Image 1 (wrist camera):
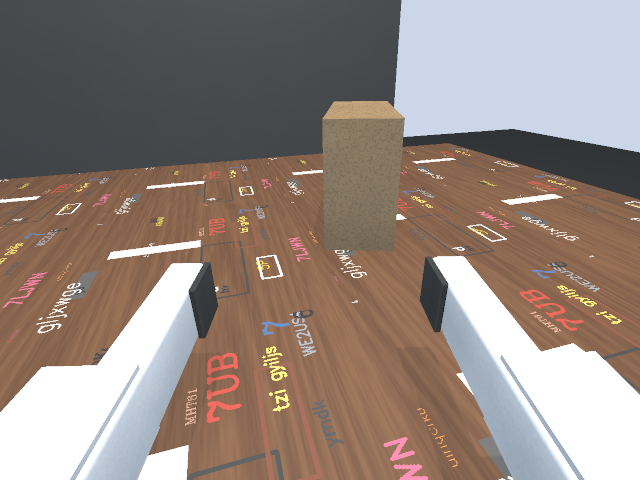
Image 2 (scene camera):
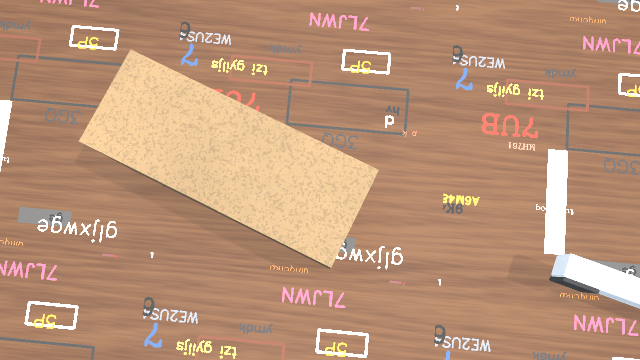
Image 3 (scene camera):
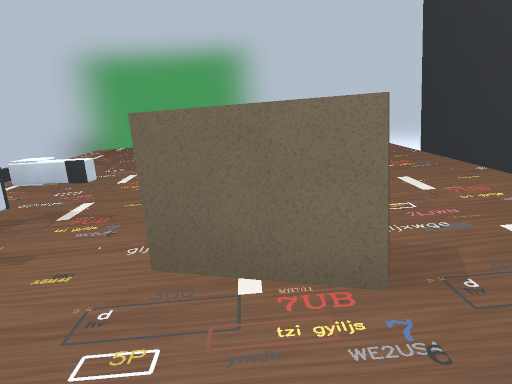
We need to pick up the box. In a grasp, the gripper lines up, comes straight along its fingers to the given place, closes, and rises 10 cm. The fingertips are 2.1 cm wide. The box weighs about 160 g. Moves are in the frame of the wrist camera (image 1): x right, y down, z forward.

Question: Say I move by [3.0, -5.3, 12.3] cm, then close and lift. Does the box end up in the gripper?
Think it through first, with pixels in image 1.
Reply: Open fingertips: [304, 192] and [413, 190]
Their height above the table: 3.9 cm
Way in: clear.
The fingers overlap it by 2.3 cm from their tips.
Width at the pads: 5.2 cm
Once gripped, the pads press on it head-on.
Weight: about 160 g
Center of mass: [359, 165]
The pads can hold that.
Answer: Yes
